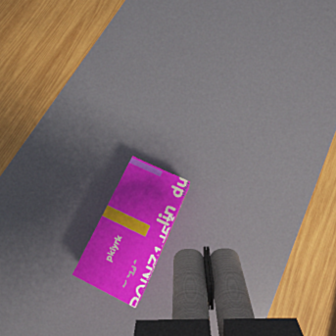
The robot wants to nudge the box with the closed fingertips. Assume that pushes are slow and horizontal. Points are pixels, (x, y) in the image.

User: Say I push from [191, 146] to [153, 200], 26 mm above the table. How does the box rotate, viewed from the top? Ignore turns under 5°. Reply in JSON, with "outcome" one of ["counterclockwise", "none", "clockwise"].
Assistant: {"outcome": "none"}

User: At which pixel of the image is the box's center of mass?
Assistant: [136, 226]
